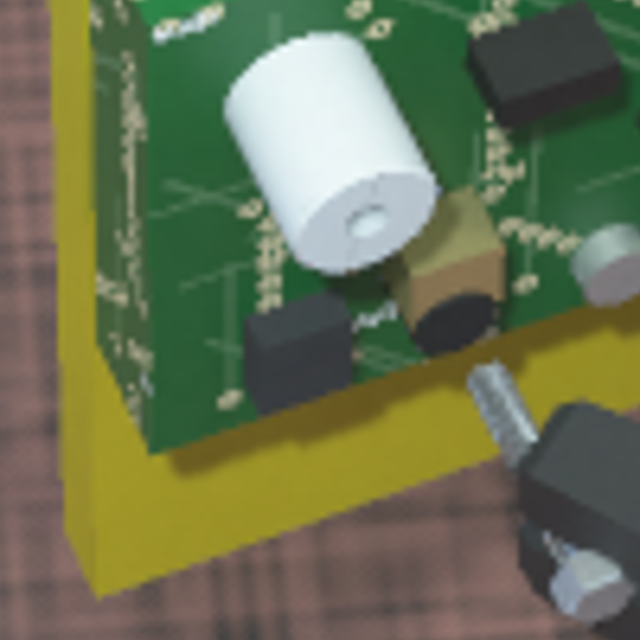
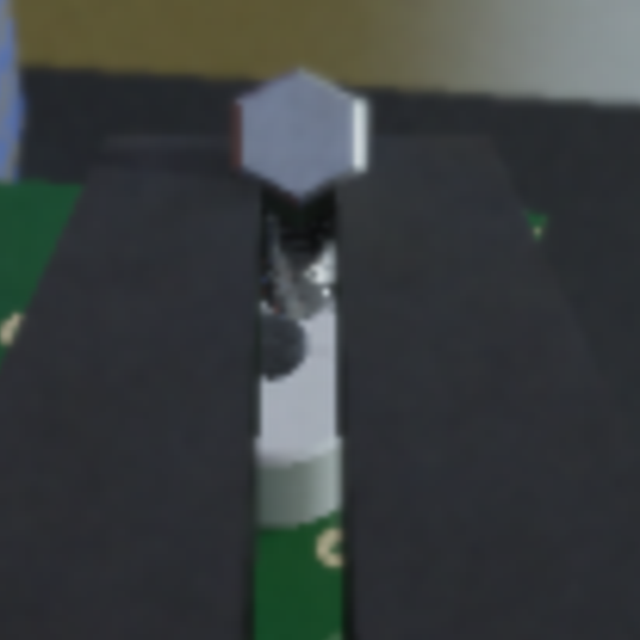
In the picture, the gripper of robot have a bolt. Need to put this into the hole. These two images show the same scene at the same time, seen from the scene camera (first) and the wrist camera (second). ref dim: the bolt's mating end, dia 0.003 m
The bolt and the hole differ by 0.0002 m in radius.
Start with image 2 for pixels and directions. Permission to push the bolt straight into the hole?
No. Shift the bolt 1.2 mm left and 2.1 mm farther from the camera. Then guide it straight in.
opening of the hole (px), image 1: (366, 221)
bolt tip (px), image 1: (485, 376)
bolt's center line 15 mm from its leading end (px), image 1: (578, 555)
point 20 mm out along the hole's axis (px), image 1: (485, 450)
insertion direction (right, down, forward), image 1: [-0.40, -0.64, 0.66]
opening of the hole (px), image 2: (271, 344)
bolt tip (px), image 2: (298, 287)
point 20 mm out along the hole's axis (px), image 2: (267, 204)
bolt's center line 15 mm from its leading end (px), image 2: (298, 168)
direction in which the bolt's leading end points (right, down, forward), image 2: [0.00, 0.37, 0.93]
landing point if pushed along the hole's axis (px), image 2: (298, 389)
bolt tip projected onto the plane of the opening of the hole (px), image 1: (393, 200)
